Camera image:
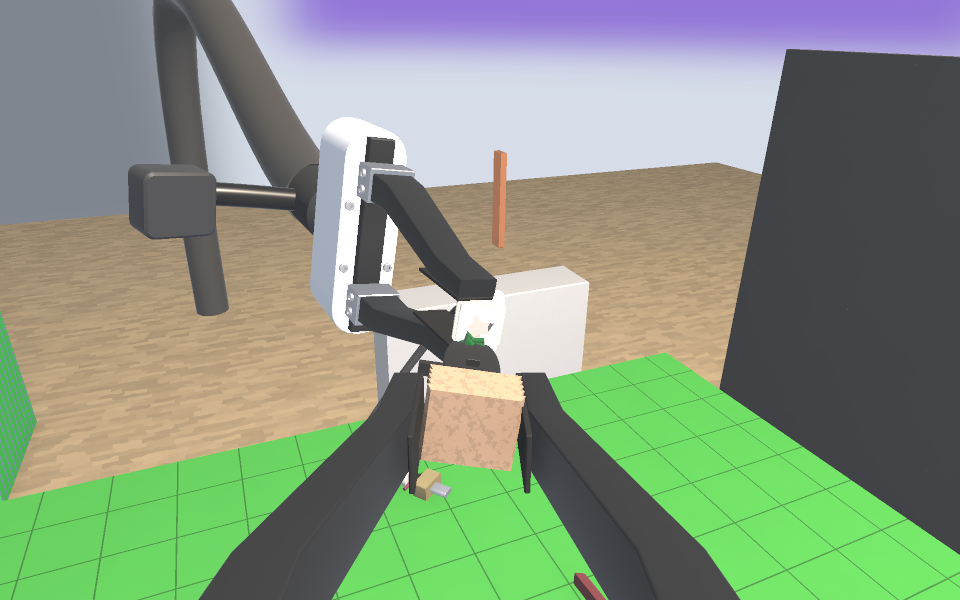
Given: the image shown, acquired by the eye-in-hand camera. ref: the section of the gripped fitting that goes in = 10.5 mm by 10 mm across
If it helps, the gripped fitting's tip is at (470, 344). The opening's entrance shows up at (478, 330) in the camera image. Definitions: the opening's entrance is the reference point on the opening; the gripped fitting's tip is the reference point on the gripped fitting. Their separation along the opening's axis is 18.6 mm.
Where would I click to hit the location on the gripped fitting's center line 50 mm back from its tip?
(470, 413)
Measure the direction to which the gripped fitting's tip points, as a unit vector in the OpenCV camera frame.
[-0.02, -0.31, 0.95]
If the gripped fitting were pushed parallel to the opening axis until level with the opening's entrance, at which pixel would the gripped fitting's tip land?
(471, 324)
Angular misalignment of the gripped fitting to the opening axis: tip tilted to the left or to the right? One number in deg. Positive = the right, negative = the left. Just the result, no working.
-1
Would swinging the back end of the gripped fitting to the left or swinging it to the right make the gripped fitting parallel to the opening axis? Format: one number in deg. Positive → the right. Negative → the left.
-1
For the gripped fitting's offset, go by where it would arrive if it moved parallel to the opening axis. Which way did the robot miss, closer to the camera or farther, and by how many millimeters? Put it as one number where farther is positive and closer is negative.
-2.4 mm
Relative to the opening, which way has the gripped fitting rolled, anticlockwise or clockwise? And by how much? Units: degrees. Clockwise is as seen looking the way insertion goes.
anticlockwise, 1°
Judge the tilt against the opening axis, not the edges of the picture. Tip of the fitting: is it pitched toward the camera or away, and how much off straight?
Away, 2°
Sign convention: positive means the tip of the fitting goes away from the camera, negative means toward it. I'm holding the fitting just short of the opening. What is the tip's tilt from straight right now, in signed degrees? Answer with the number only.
2
